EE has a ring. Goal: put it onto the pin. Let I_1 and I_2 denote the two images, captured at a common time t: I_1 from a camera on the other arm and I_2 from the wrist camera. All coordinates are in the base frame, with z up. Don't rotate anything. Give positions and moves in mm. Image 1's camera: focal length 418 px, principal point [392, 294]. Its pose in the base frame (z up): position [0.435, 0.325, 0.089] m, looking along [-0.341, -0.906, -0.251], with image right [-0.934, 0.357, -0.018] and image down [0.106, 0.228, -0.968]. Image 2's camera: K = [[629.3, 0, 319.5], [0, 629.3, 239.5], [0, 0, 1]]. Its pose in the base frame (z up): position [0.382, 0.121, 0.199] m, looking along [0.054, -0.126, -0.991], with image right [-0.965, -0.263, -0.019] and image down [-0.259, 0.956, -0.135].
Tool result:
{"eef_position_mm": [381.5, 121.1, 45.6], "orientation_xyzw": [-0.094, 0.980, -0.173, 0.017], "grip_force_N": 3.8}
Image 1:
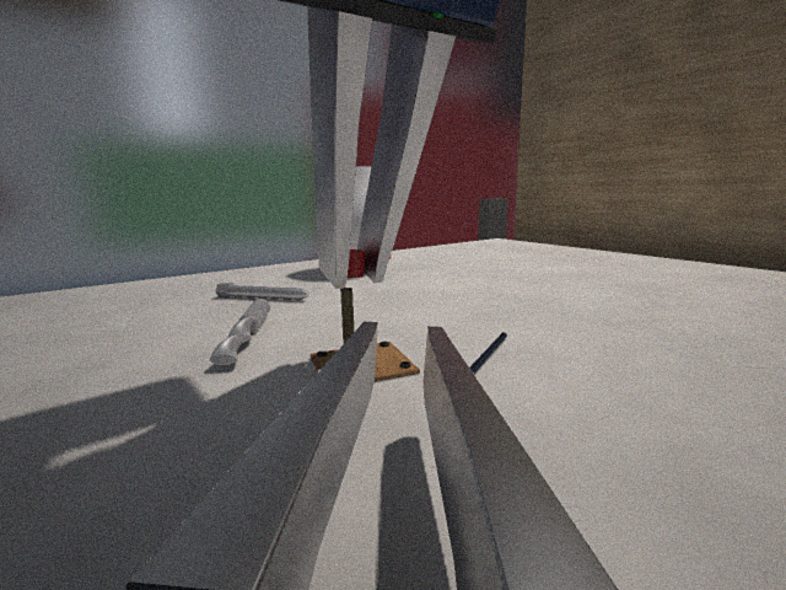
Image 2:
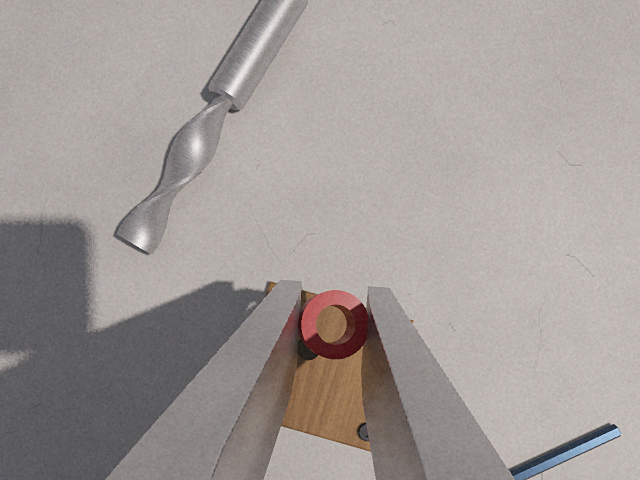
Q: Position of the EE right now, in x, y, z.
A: [381.5, 121.1, 45.6]
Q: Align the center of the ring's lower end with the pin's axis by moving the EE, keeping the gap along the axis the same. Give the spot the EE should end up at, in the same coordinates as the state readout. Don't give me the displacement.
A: [384.8, 128.1, 45.6]
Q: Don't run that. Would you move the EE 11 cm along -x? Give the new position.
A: [271.5, 121.1, 45.6]
